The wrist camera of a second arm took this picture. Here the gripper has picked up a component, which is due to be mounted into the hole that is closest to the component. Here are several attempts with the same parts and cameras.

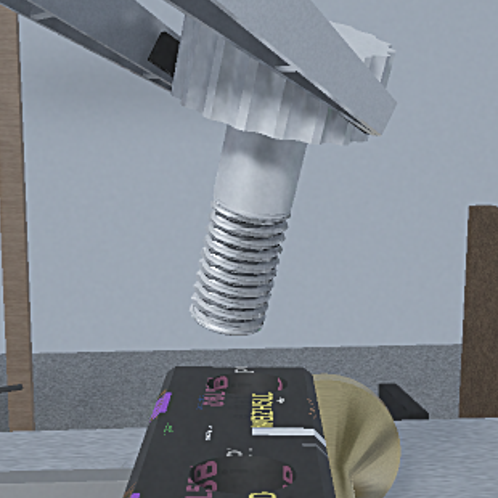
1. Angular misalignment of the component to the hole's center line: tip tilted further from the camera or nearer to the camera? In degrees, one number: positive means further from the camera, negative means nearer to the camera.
14
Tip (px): (226, 318)
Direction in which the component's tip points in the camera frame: [-0.20, 0.87, 0.45]

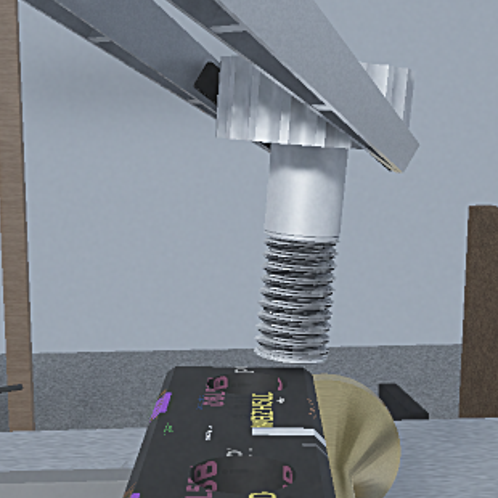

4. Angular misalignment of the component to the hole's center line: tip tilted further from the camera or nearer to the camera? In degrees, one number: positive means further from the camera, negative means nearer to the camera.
-1
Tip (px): (290, 356)
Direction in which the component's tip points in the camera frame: [-0.07, 0.97, 0.22]

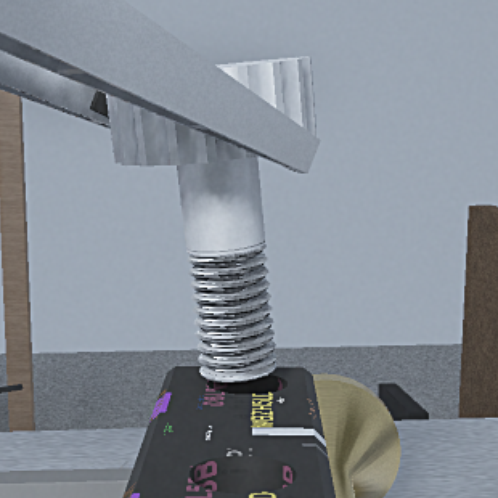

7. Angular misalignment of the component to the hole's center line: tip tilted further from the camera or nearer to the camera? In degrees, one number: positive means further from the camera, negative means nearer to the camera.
3
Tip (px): (238, 370)
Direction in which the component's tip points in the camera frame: [0.10, 0.95, 0.28]

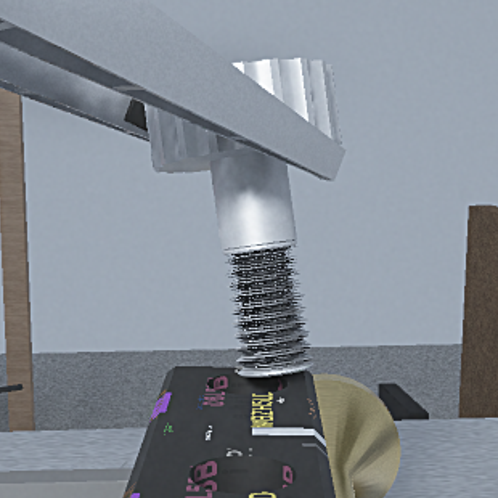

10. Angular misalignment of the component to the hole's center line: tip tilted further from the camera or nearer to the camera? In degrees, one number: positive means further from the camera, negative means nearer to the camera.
-8
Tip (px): (276, 371)
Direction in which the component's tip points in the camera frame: [0.14, 0.99, 0.08]

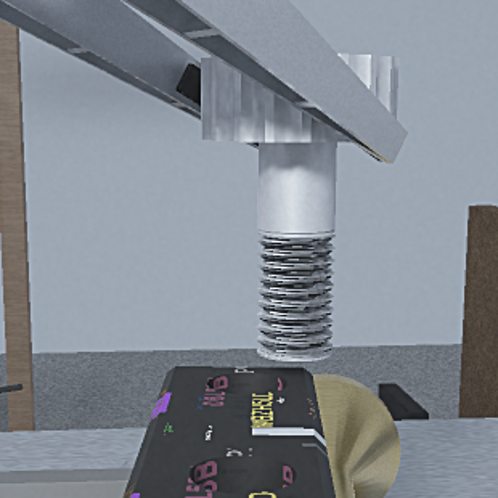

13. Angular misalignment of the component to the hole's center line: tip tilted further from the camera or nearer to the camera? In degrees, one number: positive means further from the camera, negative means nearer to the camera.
0
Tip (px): (294, 354)
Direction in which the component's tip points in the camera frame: [0.00, 0.97, 0.23]

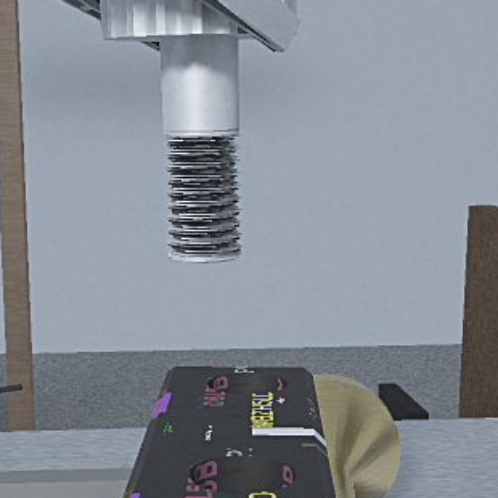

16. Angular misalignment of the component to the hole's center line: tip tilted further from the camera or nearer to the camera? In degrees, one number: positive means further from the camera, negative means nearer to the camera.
2
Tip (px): (204, 256)
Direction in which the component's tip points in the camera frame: [0.02, 0.97, 0.26]

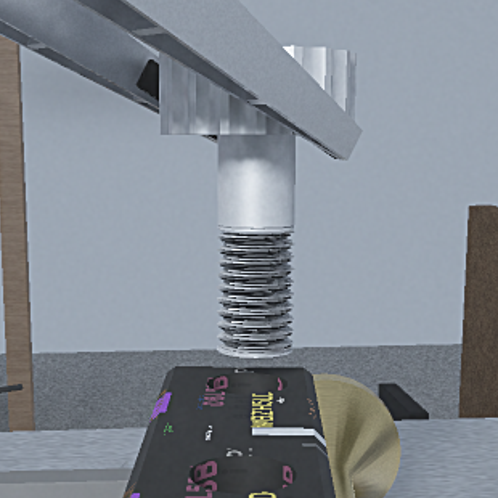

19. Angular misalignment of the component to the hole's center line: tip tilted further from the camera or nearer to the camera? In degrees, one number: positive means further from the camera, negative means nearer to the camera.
-2
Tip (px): (255, 352)
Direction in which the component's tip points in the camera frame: [0.00, 0.98, 0.20]

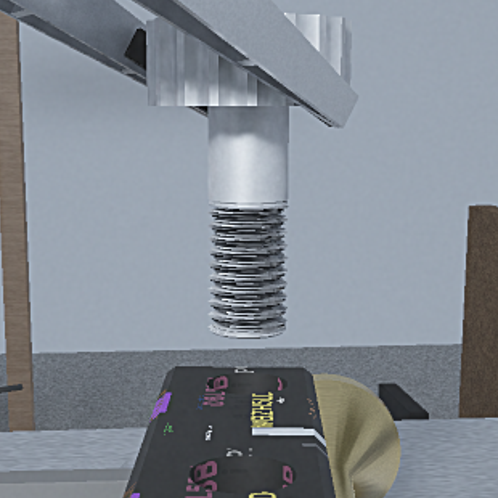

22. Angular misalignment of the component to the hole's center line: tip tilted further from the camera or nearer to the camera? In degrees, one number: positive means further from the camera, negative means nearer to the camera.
0
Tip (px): (247, 330)
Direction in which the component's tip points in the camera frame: [0.00, 0.97, 0.23]
